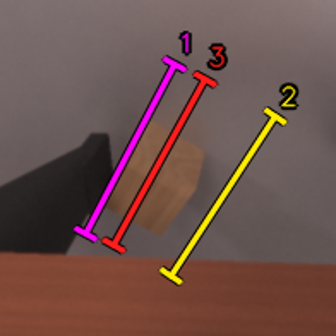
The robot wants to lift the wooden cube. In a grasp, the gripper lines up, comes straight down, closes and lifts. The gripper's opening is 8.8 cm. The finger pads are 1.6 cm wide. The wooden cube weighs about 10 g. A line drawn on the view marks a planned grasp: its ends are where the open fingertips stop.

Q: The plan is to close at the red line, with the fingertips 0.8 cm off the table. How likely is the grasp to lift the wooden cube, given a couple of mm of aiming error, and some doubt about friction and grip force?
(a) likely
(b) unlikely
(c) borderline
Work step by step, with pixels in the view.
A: Open fingertips: (113, 245) and (205, 79)
Way in: clear.
The fingers overlap it by 1.8 cm from their tips.
Width at the pads: 2.6 cm
Once gripped, the pads press on it head-on.
Weight: about 10 g
Center of mass: (155, 176), 0.1 cm horizontally from the middle of where it's gripped
The pads can hold that.
Answer: a
